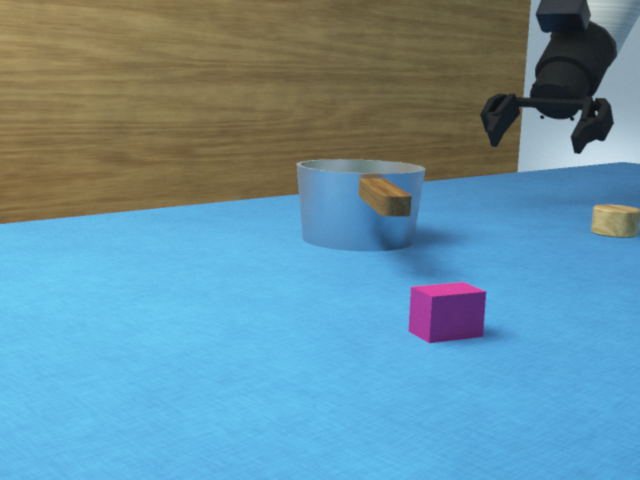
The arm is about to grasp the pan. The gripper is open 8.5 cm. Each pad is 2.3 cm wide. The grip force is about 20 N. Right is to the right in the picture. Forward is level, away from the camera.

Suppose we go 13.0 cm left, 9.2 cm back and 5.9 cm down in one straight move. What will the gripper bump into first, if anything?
Nothing
